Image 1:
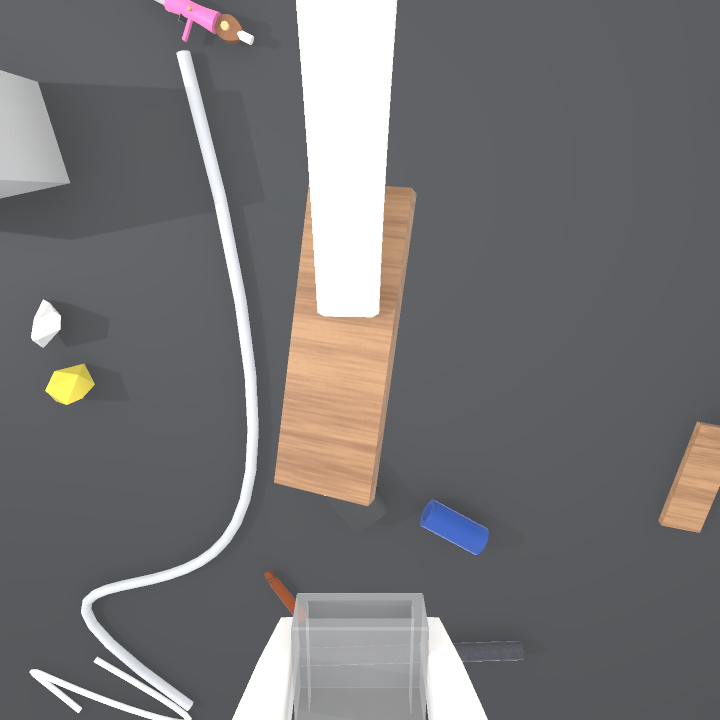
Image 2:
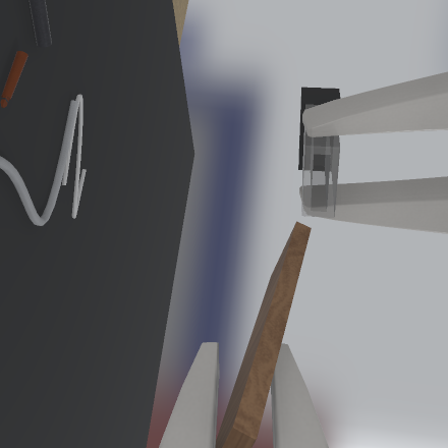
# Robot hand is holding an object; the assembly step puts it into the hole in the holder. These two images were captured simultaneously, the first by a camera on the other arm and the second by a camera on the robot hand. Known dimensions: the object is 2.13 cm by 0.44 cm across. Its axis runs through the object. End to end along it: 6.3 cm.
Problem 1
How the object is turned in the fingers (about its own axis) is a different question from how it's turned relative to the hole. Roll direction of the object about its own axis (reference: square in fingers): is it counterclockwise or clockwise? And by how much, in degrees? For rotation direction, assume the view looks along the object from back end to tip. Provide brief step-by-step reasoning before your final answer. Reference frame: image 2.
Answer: Across its tip, its midline runs from [283, 249] to [297, 255]
Square in the fingers, that would run from [282, 251] to [298, 253]
So it's rolled about 19° clockwise
Answer: Clockwise, 19°
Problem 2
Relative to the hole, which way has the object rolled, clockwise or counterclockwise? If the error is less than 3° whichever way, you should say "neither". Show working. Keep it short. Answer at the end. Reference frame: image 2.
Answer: Across its tip, its midline runs from [283, 249] to [297, 255]
Matched to the hole, that would run from [282, 251] to [298, 253]
So it's rolled about 19° clockwise
Answer: Clockwise
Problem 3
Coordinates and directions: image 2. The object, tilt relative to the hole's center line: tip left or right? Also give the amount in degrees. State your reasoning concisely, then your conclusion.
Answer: Tip at [290, 252]
50 mm back along its center line: [244, 404]
If it were straight, that would be at [283, 434]
The difference has a component of 38.1 px left
At about 5.0 px/mm, that's 38.1 / 5.0 = 7.6 mm
Its back end leans asin(7.6 / 50) = 9° that way, so its tip points right
Answer: Right, 9°
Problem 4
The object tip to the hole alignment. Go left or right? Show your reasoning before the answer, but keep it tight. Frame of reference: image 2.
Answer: Tip at [290, 252], hole at [320, 183]
Gap along the axis ≈ 22.5 mm
Pushed straight in, it lands at [292, 201]
Its miss has a component of 27.8 px left
Scale that way ≈ 3.18 px/mm
Offset = 27.8 / 3.18 = 8.7 mm
Answer: Right
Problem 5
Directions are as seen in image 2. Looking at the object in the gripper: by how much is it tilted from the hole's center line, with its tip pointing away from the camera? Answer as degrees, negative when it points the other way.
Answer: +8
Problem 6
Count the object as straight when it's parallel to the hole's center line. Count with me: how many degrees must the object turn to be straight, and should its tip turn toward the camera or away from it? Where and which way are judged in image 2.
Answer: 8 degrees, toward the camera.
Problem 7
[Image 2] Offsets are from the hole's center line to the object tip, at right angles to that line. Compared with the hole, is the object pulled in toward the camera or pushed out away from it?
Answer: Pushed out
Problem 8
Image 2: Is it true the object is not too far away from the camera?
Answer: No
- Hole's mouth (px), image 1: [359, 609]
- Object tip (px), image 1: [323, 491]
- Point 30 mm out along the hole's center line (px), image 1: [359, 478]
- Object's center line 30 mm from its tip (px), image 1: [341, 351]
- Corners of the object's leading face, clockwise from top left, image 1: [273, 483], [283, 477], [374, 499], [368, 506]
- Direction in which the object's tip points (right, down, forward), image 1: [-0.13, 0.99, 0.11]
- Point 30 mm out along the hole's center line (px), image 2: [322, 254]
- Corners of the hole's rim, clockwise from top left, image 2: [313, 154], [330, 155], [326, 211], [310, 210]
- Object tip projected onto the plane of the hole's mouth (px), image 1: [325, 581]
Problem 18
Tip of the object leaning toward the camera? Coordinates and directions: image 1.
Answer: Yes
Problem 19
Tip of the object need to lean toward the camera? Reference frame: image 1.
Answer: No
